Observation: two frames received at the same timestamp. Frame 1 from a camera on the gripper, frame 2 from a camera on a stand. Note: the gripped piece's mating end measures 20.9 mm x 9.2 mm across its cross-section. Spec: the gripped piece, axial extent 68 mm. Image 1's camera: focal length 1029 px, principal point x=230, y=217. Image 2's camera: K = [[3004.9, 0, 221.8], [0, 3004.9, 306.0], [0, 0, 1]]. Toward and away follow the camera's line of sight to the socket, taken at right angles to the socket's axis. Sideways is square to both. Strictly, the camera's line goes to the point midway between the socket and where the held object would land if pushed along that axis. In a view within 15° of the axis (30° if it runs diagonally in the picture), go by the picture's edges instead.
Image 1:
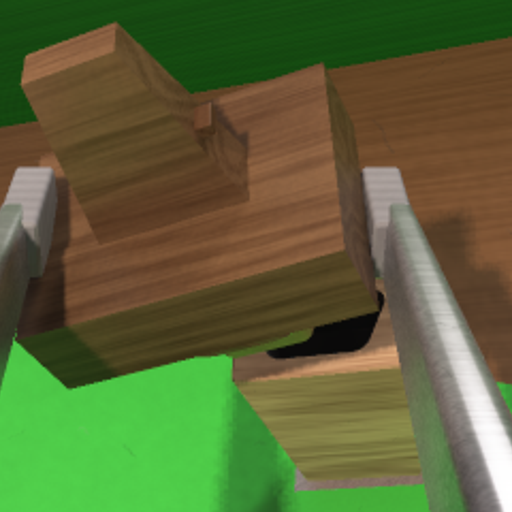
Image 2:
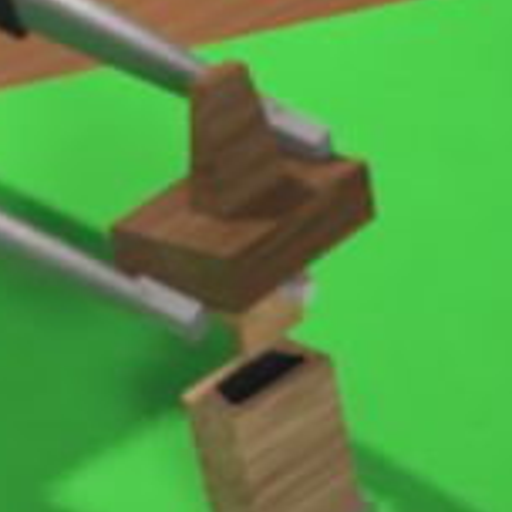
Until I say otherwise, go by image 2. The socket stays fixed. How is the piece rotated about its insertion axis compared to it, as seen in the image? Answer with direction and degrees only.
counterclockwise 8 degrees

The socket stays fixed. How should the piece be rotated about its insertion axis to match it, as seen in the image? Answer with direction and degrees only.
clockwise 8 degrees

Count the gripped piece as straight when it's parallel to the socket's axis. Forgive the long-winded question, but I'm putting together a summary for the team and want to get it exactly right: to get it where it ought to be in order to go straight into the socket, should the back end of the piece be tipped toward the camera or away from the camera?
Toward

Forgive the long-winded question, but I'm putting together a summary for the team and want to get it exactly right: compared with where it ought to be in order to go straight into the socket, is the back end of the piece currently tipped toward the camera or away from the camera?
Away

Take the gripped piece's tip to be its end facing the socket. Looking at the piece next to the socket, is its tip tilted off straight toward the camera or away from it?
Its tip is tilted off toward the camera.

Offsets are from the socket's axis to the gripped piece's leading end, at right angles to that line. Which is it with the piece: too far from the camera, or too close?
Too far from the camera, 7 mm.

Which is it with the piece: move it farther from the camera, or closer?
Move it closer to the camera, 7 mm.

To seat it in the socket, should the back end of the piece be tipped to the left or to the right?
left

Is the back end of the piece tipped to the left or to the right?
right

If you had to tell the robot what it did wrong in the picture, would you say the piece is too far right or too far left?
I'd say it's too far right.

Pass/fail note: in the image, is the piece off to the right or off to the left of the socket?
Off to the right

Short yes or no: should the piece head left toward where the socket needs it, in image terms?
Yes
